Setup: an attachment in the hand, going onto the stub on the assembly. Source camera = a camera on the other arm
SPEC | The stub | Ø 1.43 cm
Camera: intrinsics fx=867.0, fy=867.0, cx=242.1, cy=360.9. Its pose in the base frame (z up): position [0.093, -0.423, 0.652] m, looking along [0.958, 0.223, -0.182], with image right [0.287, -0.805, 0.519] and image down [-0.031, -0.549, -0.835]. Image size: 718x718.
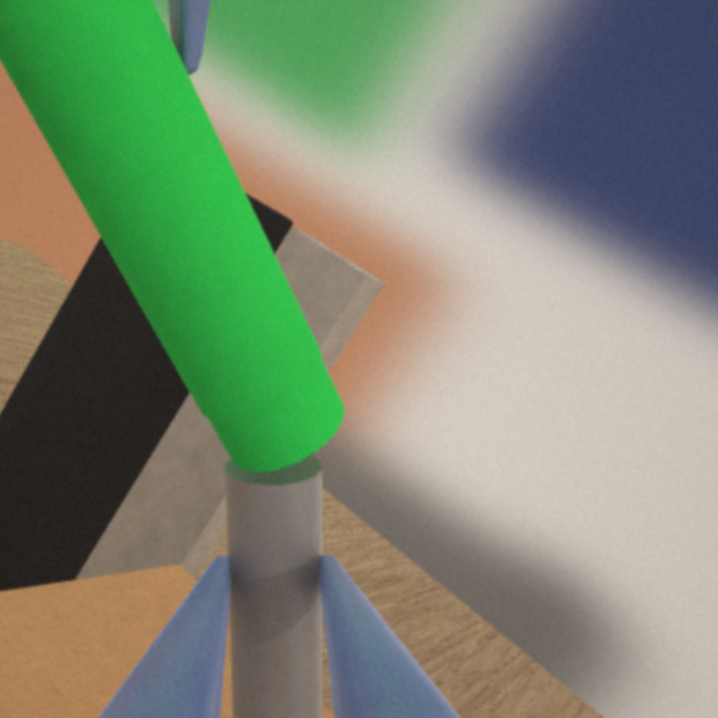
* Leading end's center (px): [287, 431]
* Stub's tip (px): [273, 466]
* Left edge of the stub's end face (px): [224, 466]
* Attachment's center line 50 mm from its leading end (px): [123, 120]
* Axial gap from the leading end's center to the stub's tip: 0.0048 m
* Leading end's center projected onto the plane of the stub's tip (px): [287, 462]
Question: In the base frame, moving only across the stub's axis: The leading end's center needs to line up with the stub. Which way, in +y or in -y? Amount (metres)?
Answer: +y, 0.0012 m
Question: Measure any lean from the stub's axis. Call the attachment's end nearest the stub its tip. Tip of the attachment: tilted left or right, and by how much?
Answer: Right by 23°
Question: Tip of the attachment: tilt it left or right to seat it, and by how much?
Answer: Left by 23°
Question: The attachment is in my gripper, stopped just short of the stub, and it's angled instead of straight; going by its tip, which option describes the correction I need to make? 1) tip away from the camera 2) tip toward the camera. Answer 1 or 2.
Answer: 2
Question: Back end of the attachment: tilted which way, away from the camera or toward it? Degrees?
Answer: Toward the camera, 13°
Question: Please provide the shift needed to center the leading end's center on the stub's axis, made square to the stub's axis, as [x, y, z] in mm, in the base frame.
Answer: [-2.1, 1.2, -1.2]
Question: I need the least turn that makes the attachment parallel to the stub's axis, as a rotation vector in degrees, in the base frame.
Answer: [19, 18, -6]
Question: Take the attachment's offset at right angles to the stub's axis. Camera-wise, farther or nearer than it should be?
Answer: Farther
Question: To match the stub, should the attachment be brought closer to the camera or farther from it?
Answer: Closer
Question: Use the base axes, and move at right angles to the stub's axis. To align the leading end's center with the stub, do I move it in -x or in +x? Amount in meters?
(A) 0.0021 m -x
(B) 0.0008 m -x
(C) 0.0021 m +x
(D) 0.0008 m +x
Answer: A
